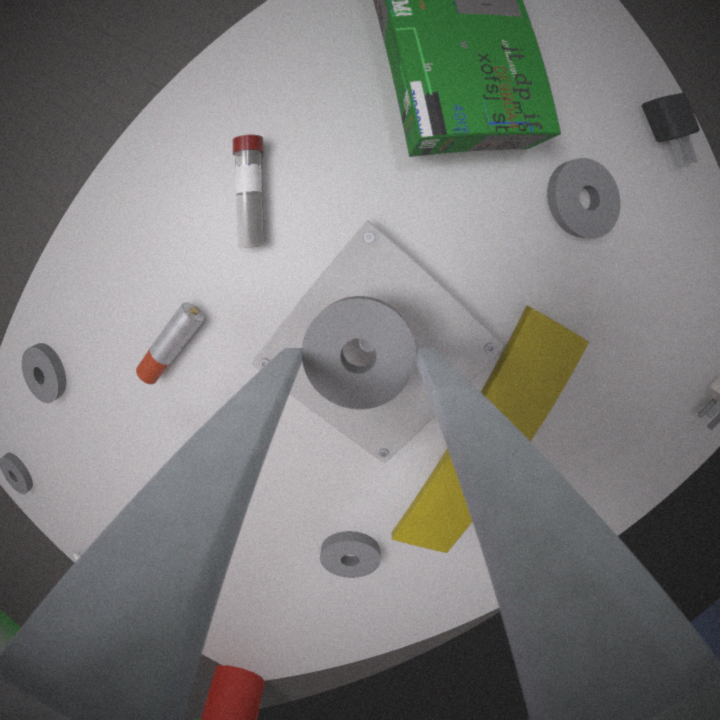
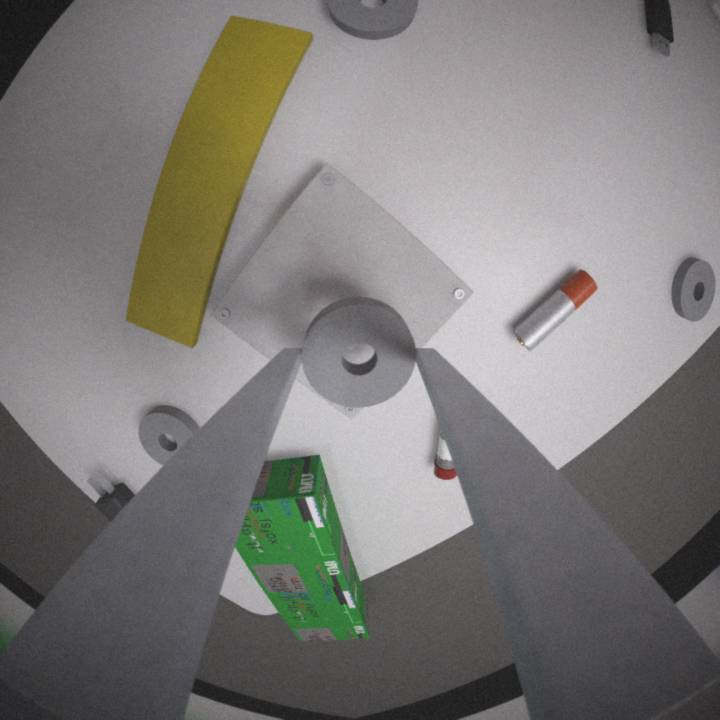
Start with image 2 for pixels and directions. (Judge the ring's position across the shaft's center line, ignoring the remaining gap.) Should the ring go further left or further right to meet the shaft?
left
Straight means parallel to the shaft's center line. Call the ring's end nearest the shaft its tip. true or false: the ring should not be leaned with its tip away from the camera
false
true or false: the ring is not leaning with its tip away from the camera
true
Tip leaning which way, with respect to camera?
Toward the camera.
